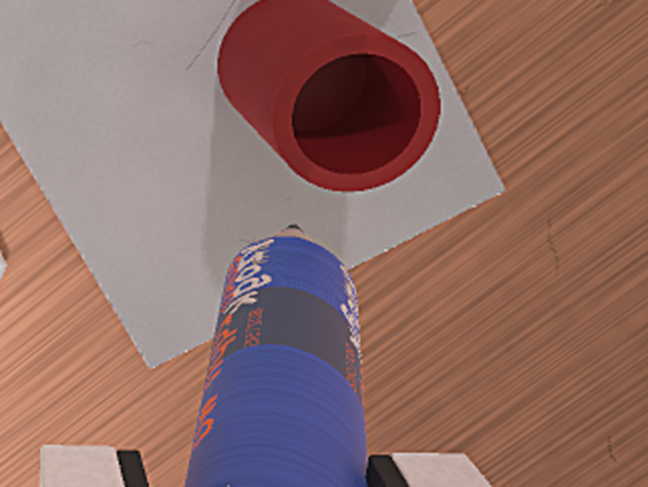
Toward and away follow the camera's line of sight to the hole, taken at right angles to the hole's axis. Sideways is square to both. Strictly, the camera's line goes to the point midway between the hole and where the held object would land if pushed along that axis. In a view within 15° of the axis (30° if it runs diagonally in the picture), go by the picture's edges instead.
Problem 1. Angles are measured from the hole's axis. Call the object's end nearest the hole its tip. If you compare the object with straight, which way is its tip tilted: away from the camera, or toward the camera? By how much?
Away from the camera, 17 degrees

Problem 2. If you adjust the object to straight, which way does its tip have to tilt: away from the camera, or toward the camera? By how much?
Toward the camera, 17 degrees

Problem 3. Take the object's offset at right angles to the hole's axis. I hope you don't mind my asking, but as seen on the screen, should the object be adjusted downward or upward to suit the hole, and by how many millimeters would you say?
Upward, 21 mm

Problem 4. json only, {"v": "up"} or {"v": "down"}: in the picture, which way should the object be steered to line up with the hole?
{"v": "up"}
